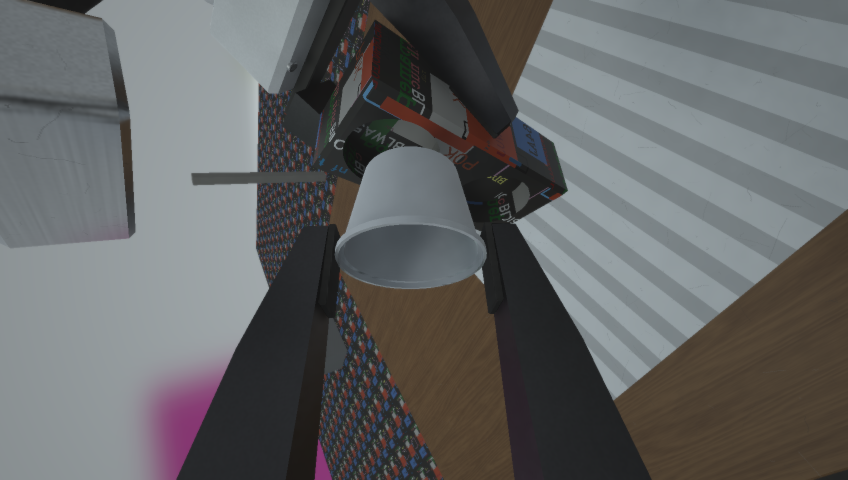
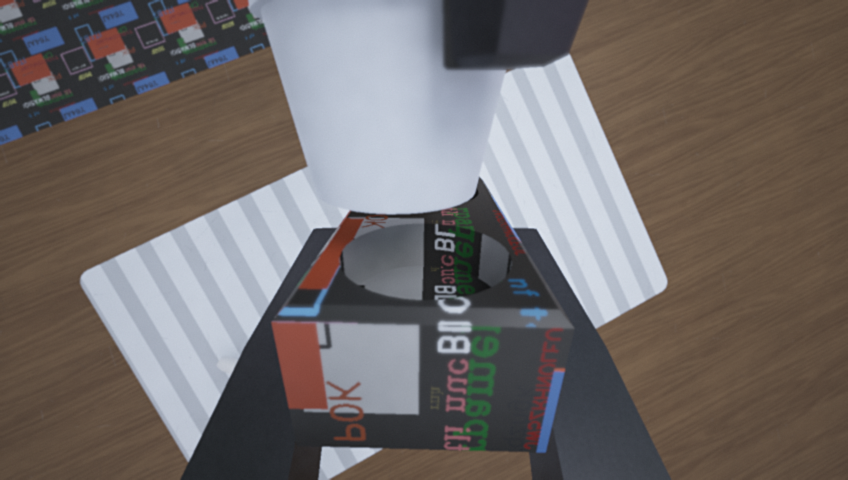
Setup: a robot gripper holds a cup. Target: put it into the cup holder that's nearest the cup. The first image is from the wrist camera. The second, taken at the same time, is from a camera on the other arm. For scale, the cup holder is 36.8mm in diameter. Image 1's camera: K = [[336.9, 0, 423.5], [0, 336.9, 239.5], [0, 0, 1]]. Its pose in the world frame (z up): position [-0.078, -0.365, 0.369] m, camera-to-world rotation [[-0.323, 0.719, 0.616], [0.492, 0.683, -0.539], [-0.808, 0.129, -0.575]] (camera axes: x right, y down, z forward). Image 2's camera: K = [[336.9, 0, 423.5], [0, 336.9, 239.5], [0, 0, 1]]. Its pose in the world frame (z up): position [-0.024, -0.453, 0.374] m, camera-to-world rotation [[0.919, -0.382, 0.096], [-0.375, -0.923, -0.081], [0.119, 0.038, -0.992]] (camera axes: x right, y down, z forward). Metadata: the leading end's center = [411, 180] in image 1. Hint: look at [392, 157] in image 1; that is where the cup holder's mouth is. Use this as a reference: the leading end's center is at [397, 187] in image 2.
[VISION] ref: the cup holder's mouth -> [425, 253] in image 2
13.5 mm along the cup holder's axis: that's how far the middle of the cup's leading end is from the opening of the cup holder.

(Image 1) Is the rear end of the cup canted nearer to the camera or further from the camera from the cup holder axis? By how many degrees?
0.5 deg nearer

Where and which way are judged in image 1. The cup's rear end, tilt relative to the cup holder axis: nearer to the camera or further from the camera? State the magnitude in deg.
0.5 deg nearer

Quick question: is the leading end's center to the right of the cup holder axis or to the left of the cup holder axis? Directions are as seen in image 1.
right

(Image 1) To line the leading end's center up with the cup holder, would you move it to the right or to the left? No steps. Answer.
left

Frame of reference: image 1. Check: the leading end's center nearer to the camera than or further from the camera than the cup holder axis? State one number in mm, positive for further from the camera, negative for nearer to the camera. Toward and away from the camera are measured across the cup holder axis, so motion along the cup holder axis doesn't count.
-3.1

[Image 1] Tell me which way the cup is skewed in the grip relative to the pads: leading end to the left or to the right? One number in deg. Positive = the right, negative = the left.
0.9

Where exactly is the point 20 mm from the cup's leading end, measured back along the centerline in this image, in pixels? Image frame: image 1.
[411, 228]

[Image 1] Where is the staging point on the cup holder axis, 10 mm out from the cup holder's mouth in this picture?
[391, 178]

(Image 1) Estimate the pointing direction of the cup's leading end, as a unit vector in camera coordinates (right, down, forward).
[-0.02, -0.87, 0.49]

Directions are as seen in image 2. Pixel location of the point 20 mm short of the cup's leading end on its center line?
[394, 84]

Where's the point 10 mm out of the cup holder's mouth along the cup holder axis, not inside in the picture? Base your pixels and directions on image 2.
[426, 209]

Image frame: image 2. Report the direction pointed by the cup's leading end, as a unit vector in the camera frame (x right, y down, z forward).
[-0.01, 0.91, 0.41]

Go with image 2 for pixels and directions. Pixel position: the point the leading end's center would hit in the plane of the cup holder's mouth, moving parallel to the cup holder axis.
[398, 244]

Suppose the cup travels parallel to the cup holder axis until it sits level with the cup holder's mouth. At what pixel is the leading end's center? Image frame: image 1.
[410, 151]
